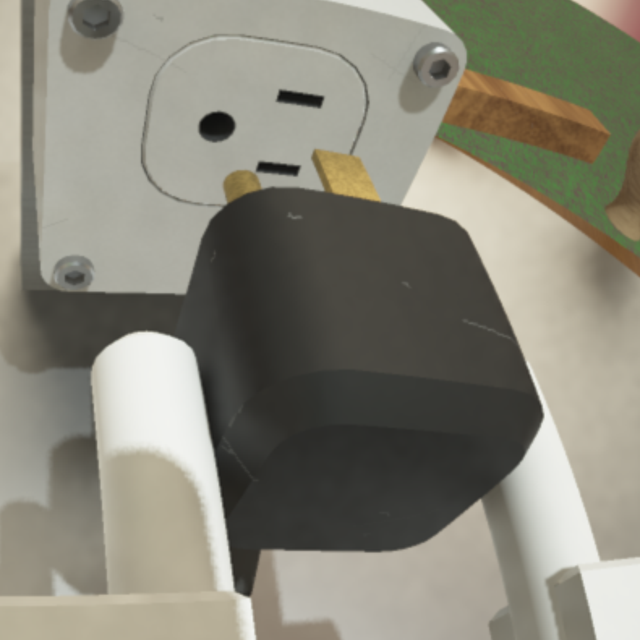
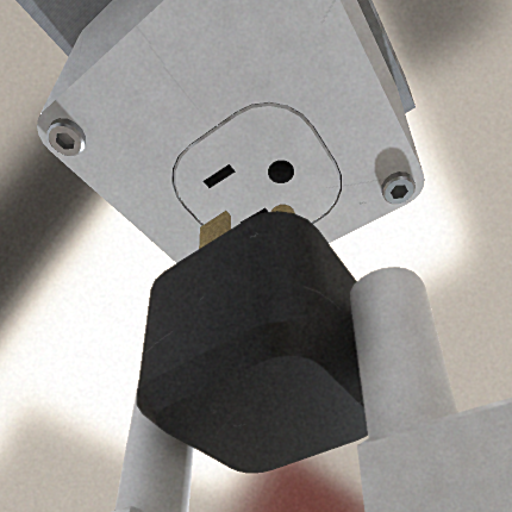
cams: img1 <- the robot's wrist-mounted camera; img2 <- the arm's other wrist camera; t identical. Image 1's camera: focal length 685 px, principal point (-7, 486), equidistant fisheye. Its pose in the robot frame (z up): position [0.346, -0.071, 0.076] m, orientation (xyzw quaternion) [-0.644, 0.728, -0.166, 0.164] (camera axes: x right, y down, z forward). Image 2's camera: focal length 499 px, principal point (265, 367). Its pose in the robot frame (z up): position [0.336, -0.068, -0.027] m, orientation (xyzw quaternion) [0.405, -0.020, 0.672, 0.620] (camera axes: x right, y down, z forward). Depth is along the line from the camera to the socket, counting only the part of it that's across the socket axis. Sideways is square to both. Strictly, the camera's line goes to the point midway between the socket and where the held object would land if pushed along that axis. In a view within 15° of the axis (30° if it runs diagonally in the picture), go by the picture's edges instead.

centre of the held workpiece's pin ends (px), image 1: (283, 187)
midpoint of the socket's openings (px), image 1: (256, 131)
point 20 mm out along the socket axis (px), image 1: (297, 223)
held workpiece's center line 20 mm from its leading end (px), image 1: (320, 302)
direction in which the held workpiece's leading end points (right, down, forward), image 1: [0.06, -0.89, 0.45]
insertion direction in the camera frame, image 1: [0.00, -0.89, 0.45]
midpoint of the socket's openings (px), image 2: (257, 186)
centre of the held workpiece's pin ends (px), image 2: (256, 229)
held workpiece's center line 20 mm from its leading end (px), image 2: (261, 303)
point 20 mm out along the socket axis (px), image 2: (256, 251)
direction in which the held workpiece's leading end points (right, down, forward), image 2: [-0.05, -0.79, 0.61]
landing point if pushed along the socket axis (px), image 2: (257, 187)
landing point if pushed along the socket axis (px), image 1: (257, 130)
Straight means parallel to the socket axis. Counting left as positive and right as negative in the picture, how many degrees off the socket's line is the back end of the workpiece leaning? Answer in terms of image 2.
-3°
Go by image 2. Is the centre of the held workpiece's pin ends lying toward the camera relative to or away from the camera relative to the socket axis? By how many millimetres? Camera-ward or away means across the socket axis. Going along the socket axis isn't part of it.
0.2 mm away
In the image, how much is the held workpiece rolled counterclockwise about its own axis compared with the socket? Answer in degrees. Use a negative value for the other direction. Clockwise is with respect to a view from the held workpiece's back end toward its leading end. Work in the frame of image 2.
0
